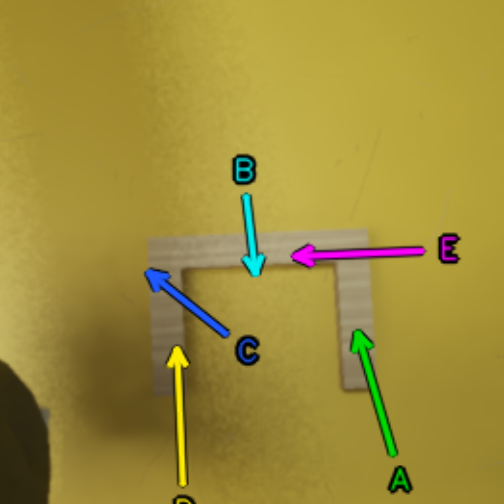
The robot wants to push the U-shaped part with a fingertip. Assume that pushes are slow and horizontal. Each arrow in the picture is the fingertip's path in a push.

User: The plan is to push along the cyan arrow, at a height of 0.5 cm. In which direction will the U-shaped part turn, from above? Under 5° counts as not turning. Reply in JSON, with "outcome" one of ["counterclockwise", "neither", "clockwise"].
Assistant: {"outcome": "neither"}
